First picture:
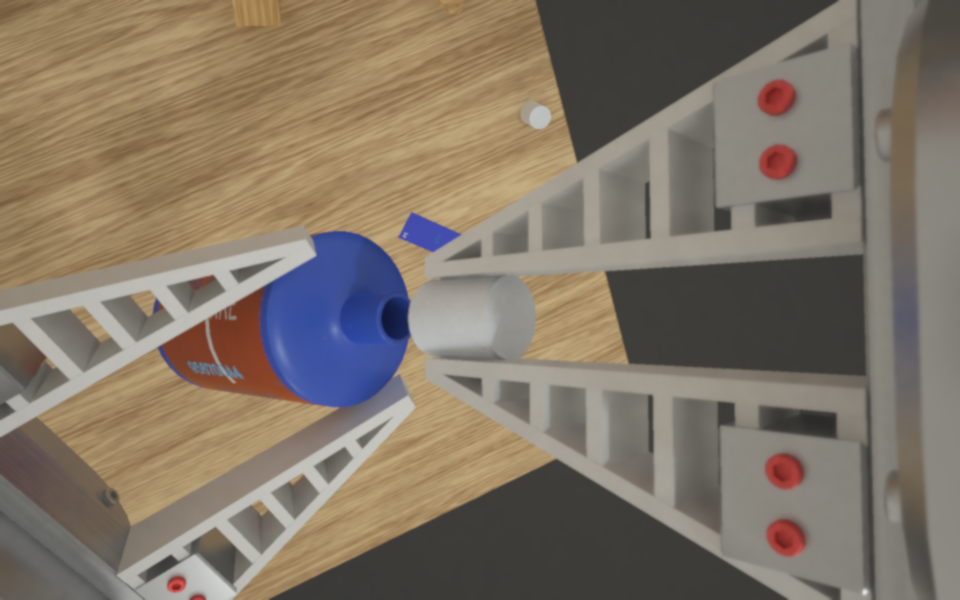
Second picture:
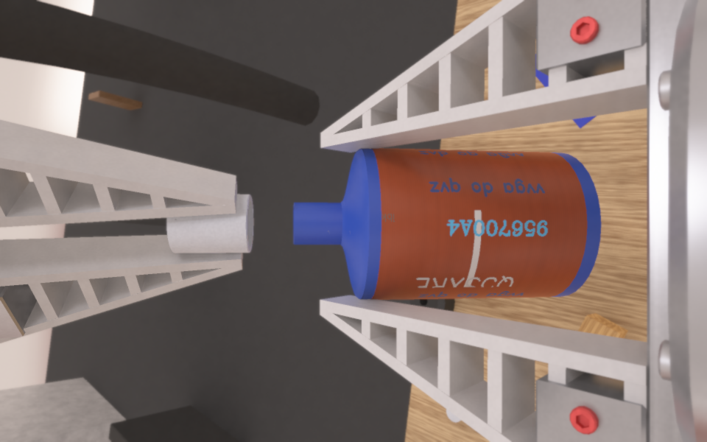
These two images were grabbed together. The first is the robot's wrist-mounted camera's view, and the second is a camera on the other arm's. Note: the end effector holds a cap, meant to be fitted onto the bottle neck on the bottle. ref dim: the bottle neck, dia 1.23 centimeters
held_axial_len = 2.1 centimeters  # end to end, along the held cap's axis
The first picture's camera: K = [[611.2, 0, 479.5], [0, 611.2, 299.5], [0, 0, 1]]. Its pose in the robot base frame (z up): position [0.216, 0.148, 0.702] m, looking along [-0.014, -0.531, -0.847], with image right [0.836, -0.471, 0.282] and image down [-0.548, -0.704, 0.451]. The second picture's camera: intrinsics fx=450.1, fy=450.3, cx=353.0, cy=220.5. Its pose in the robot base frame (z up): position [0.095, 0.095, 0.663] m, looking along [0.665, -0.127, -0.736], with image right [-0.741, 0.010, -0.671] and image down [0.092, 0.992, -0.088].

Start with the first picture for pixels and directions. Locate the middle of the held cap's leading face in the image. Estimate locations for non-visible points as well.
(435, 317)

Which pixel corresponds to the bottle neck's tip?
(397, 318)

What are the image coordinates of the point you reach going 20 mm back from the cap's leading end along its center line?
(508, 317)

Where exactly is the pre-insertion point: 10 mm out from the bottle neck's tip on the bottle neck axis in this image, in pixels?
(428, 318)

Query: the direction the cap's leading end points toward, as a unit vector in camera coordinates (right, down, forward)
[-0.77, 0.02, 0.64]

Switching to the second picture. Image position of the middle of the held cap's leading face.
(250, 223)

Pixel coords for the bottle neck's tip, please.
(293, 223)

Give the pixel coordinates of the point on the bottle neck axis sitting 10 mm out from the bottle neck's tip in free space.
(258, 223)

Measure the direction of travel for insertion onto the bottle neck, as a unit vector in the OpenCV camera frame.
[0.99, 0.00, 0.11]

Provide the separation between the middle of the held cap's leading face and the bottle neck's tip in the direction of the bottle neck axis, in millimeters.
12.4 mm

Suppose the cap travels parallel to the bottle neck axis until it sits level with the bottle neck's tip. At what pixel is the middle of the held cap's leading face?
(293, 223)

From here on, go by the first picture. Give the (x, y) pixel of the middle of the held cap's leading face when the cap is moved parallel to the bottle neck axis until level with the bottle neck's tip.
(397, 318)
